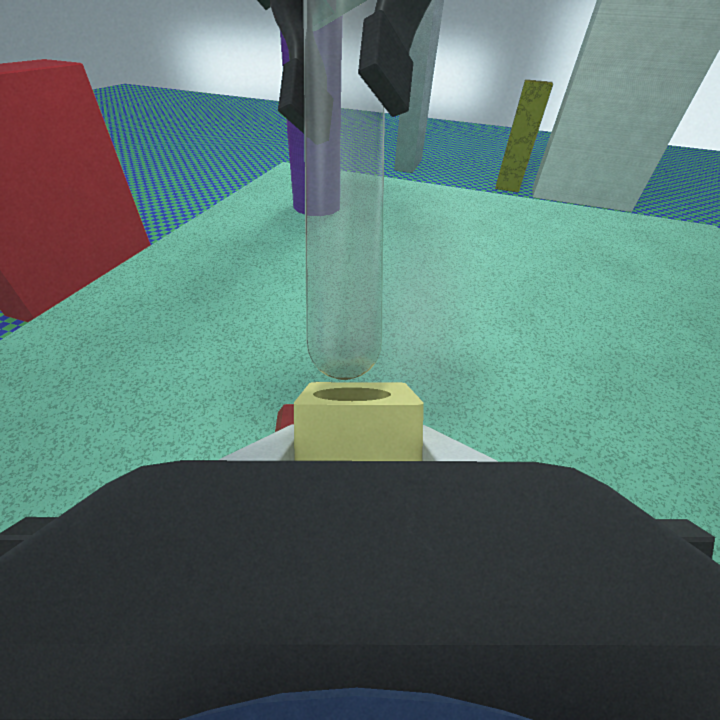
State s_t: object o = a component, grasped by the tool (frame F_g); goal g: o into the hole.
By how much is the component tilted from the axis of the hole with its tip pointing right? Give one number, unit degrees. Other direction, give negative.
0
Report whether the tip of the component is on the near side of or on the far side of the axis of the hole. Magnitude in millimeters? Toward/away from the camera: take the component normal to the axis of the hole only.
2 mm to the far side
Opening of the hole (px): (352, 393)
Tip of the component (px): (344, 378)
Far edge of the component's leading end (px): (344, 377)
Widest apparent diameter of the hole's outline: 78 px
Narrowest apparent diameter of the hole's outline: 14 px
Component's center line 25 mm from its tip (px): (344, 303)
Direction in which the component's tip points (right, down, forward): [0.00, 1.00, 0.09]
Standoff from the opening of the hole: 5 mm
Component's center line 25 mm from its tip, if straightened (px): (344, 303)
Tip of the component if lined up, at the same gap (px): (352, 379)
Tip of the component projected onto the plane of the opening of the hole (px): (344, 392)
